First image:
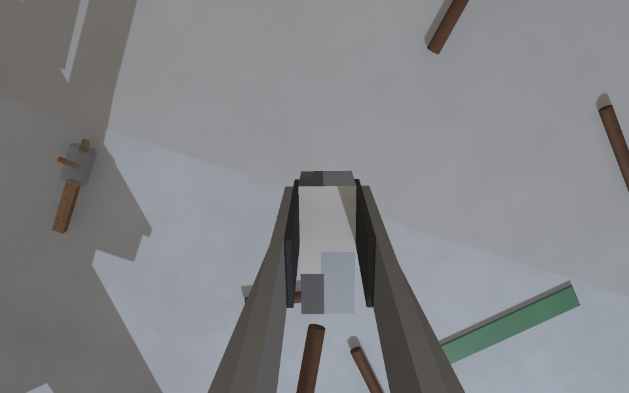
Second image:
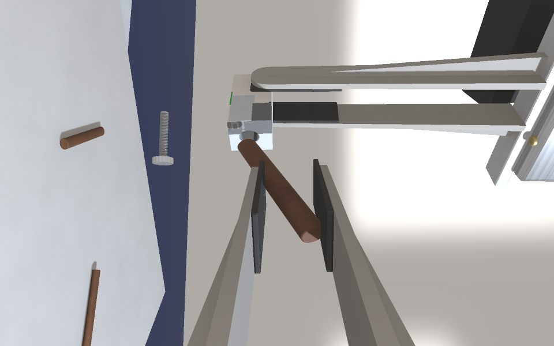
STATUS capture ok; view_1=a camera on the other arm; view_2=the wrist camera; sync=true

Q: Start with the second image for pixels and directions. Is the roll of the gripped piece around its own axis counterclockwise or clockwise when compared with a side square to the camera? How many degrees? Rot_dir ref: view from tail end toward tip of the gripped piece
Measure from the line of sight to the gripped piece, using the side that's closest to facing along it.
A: clockwise, 27°

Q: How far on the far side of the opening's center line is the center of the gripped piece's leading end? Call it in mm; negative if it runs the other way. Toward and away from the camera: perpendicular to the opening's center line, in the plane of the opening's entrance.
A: -3.8

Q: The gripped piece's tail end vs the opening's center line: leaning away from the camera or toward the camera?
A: toward

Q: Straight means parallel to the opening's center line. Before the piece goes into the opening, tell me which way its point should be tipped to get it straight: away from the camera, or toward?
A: Toward

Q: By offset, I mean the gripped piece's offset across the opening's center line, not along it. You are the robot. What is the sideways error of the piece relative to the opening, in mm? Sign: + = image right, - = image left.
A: -0.7 mm

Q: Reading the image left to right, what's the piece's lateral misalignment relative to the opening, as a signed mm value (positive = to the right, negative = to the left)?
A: -0.7 mm

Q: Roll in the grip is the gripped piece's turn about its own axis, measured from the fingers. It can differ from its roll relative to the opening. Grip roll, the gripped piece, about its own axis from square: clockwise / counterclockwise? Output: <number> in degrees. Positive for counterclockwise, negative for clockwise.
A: 2

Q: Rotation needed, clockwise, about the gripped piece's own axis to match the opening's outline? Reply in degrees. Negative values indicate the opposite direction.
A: 0

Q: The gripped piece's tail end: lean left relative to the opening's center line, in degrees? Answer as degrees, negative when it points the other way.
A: -20

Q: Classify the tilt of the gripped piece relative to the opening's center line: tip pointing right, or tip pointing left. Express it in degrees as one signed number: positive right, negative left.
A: -20
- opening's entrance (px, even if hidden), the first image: (329, 297)
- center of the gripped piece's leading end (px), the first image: (317, 326)
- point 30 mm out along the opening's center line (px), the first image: (329, 379)
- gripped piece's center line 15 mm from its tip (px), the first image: (308, 374)
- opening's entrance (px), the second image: (248, 137)
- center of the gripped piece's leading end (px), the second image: (246, 145)
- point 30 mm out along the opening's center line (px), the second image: (244, 187)
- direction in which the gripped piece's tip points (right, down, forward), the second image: [-0.37, -0.47, 0.80]
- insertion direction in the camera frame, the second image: [0.00, -0.68, 0.74]
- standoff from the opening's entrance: 10.2 mm
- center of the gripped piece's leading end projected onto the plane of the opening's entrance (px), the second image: (247, 129)
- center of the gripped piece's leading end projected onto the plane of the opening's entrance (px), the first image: (316, 297)
